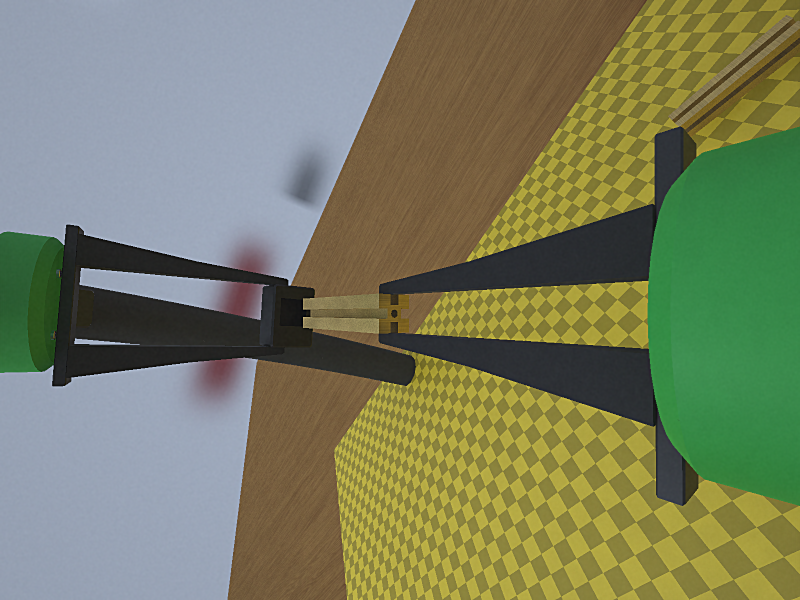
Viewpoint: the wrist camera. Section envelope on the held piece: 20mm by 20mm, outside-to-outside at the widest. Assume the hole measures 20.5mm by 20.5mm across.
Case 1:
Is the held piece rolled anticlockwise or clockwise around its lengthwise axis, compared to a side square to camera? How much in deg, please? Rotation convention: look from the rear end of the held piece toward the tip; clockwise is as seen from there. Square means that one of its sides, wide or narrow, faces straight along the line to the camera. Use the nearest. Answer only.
0°
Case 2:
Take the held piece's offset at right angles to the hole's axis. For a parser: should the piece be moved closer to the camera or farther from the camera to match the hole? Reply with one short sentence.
It should be moved closer to the camera.
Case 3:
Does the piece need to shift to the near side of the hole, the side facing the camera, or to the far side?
near
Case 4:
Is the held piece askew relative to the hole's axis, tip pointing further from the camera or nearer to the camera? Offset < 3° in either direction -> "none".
none
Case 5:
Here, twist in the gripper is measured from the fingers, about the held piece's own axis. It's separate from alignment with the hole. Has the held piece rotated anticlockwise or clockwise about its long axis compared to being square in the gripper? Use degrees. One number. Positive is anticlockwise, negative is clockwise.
0
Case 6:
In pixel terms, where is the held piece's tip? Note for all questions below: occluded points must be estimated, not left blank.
(316, 313)
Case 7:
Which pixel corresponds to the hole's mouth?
(293, 312)
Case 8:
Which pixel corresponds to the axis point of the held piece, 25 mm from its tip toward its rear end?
(334, 313)
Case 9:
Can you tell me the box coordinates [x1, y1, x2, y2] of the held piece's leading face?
[303, 298, 329, 327]
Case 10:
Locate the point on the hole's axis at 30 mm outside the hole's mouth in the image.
(311, 312)
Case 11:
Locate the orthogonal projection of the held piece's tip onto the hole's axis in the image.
(309, 312)
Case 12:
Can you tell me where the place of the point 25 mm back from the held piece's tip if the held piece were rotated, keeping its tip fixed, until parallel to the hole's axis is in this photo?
(334, 313)
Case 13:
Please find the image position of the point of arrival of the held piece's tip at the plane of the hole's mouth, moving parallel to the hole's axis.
(299, 313)
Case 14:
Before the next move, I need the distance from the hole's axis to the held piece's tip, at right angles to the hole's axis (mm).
5.0
